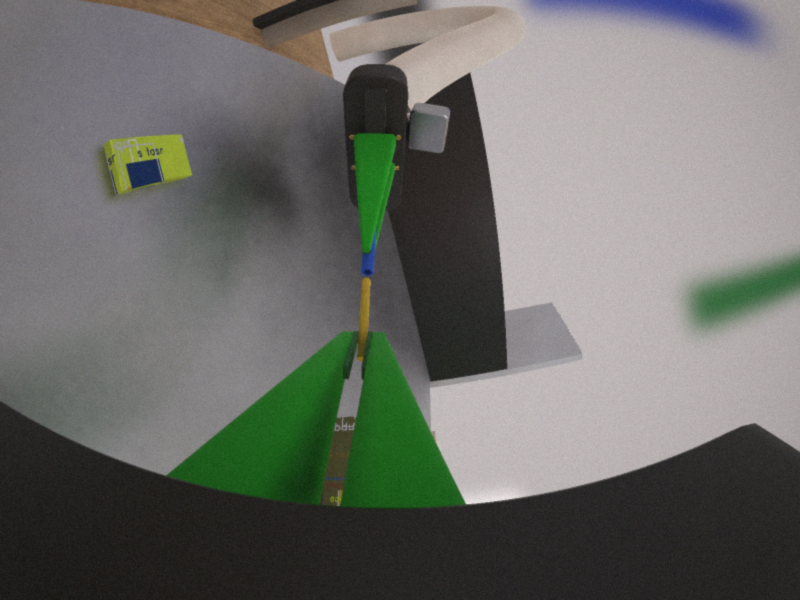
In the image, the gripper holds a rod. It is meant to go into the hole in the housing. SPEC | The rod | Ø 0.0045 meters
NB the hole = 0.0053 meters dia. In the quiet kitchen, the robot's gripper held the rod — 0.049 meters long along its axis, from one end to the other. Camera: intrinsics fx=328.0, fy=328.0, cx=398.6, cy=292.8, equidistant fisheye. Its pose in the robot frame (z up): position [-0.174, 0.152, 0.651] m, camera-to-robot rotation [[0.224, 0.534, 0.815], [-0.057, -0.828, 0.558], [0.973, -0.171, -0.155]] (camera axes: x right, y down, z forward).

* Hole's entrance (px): (367, 272)
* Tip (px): (366, 278)
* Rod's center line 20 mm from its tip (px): (364, 308)
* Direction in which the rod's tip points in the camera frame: [-0.02, -0.77, 0.63]
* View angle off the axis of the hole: 53°
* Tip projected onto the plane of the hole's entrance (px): (368, 250)

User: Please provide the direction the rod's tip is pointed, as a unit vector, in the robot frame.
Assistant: [0.10, 0.99, 0.02]

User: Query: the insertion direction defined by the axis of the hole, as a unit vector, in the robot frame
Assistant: [0.00, 1.00, 0.05]

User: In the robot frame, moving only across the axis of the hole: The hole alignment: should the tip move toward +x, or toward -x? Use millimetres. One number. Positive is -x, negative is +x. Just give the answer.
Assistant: -20.0

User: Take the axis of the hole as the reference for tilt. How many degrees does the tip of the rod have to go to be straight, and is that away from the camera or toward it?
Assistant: 6°, toward the camera

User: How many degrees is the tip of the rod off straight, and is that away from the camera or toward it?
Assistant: 6°, away from the camera

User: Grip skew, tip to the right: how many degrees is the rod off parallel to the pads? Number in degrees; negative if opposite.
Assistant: 0

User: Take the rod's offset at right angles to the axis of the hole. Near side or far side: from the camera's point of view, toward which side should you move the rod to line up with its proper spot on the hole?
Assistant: Far side

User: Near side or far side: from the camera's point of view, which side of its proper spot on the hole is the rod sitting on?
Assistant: Near side
